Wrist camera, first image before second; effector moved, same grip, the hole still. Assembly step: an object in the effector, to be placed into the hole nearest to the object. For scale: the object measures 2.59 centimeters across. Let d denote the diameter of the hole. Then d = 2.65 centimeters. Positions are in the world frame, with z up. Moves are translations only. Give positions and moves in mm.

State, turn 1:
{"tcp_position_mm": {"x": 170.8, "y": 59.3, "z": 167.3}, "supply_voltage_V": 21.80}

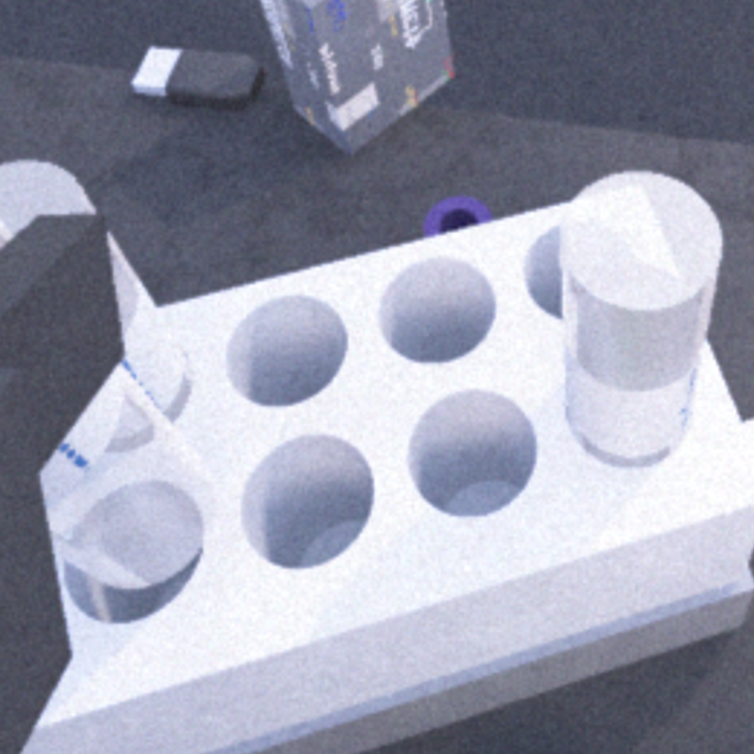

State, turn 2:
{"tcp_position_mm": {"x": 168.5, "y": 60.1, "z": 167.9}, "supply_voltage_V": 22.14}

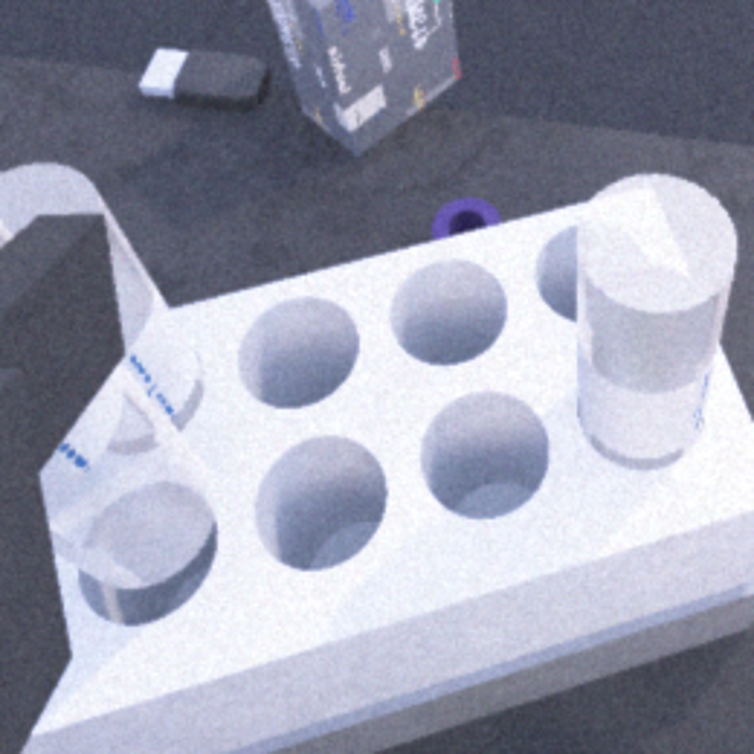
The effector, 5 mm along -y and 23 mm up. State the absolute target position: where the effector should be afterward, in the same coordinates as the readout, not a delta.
{"x": 168.5, "y": 55.1, "z": 190.9}
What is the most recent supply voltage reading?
22.14 V
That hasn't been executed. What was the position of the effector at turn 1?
{"x": 170.8, "y": 59.3, "z": 167.3}
